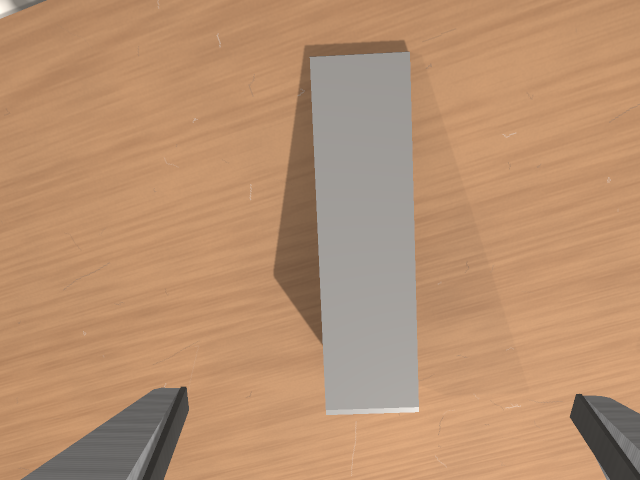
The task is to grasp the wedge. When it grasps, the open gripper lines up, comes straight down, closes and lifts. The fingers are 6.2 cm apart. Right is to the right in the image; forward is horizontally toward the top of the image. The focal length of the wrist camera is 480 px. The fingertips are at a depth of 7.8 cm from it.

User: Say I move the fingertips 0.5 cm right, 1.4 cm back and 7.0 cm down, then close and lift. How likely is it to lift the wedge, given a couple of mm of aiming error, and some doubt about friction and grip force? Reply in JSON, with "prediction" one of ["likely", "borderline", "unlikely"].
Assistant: {"prediction": "borderline"}
